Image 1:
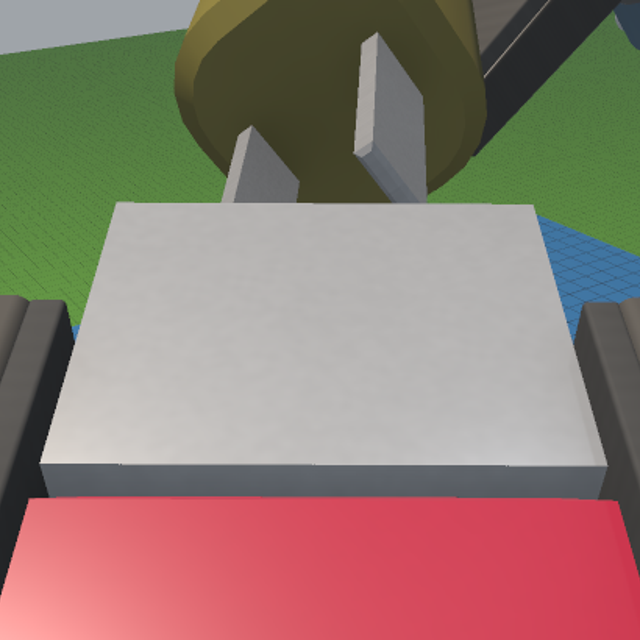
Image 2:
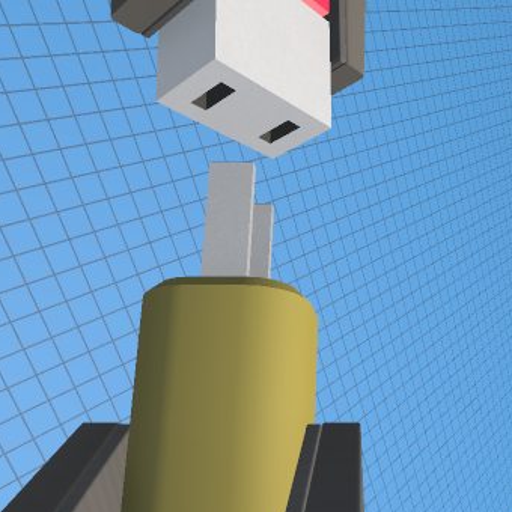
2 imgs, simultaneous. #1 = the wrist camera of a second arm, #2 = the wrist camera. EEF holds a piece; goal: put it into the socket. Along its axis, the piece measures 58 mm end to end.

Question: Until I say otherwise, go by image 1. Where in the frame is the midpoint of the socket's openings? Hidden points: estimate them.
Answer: (324, 313)
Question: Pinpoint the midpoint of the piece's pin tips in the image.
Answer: (314, 236)
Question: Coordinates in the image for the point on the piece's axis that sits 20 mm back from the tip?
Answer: (330, 107)
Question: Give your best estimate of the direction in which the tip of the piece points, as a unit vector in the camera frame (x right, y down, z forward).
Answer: [-0.06, 0.70, -0.71]
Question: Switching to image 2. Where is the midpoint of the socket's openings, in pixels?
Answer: (247, 115)
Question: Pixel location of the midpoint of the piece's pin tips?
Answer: (244, 184)
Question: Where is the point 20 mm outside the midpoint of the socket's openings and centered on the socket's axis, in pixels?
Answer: (247, 235)
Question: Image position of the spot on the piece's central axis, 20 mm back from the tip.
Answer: (236, 307)
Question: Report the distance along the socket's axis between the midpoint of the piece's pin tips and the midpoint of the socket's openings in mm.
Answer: 11 mm
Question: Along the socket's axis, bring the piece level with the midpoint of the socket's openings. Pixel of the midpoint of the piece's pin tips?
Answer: (244, 121)
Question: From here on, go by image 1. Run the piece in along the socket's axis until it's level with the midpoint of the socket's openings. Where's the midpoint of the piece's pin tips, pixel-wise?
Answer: (313, 335)
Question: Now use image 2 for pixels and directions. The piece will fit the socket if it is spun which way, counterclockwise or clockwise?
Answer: counterclockwise
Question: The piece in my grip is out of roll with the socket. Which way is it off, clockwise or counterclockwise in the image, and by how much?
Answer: Clockwise, by 37.7°.
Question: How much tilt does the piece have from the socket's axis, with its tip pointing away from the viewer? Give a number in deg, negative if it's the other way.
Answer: 1.3
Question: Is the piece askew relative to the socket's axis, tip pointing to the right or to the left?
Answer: right
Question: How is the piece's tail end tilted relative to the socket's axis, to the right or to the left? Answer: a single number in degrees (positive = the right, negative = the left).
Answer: -2.9
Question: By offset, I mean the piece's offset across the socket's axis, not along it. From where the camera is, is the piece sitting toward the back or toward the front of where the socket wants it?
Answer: back
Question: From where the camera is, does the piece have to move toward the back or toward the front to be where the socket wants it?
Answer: front
